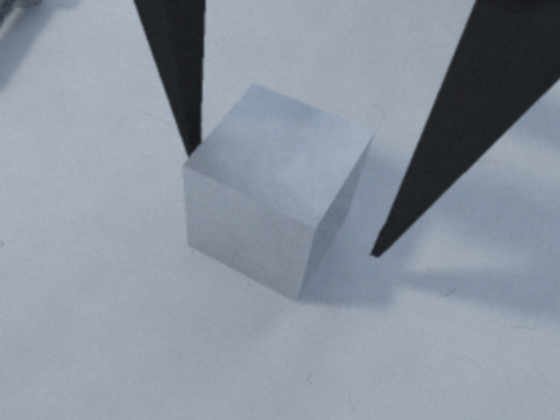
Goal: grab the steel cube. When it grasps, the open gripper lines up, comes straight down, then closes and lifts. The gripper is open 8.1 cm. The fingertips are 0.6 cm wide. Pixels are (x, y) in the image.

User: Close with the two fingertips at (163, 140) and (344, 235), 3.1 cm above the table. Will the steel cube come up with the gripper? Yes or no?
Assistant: Yes
